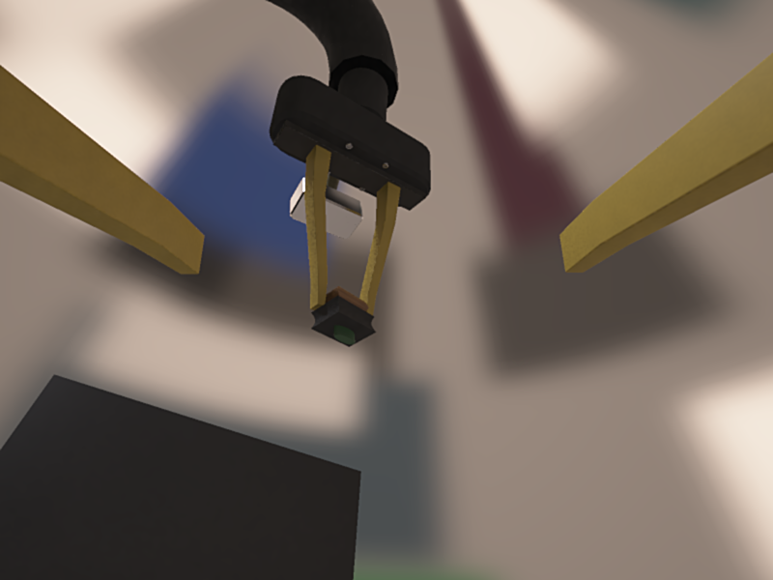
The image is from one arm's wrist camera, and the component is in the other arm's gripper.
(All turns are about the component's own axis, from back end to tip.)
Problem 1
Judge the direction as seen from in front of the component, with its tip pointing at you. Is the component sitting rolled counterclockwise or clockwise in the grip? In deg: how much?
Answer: Clockwise, 16°
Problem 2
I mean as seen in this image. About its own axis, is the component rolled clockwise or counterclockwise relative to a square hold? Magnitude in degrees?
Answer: Clockwise, 16°
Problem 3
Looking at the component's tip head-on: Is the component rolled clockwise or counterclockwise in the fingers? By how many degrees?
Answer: Clockwise, 16°
